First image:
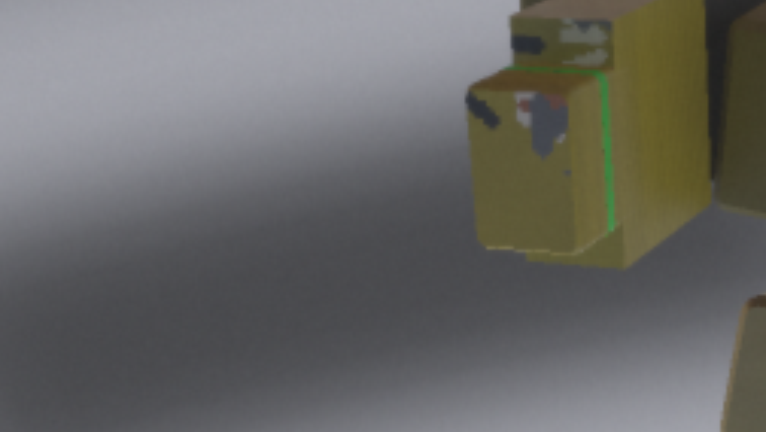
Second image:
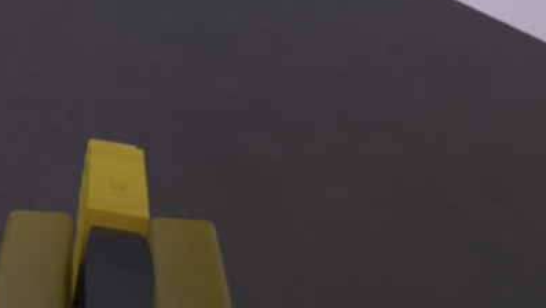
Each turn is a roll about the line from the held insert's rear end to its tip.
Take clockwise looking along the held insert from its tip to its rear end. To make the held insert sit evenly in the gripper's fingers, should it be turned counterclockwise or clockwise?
Clockwise
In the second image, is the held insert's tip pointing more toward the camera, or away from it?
Away
